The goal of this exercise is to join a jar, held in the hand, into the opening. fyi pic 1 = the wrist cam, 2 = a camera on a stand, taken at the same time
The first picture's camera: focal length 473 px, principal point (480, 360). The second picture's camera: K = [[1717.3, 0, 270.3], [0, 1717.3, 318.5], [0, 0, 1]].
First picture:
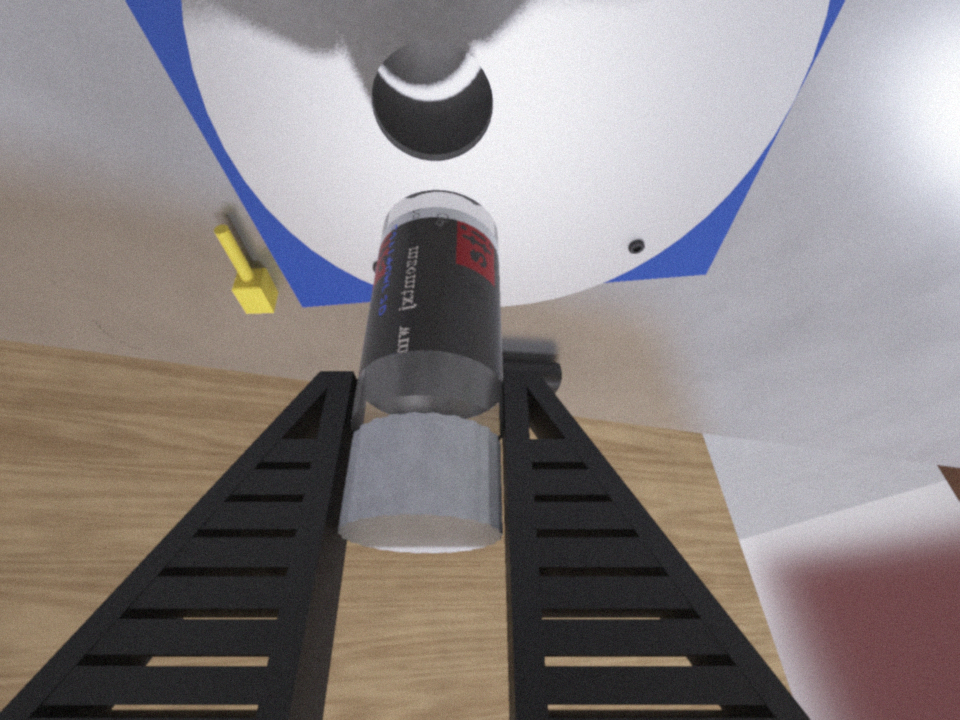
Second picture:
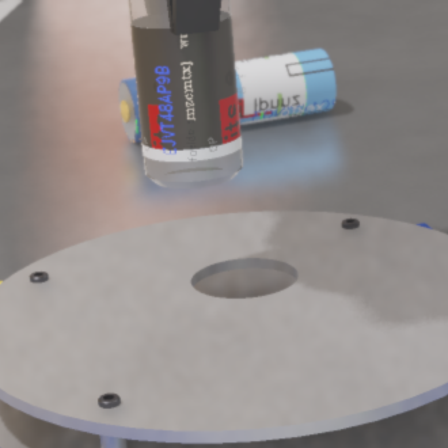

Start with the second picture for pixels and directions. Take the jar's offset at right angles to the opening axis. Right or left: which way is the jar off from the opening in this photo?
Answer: It's off to the left.
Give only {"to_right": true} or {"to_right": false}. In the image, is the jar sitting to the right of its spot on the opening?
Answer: {"to_right": false}
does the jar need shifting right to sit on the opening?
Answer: yes
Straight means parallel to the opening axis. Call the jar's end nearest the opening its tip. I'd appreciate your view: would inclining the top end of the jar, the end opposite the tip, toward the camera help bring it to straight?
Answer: Yes
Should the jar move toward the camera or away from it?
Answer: away
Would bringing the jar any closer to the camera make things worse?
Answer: Yes
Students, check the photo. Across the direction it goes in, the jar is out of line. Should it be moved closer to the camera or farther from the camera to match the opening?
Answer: Farther
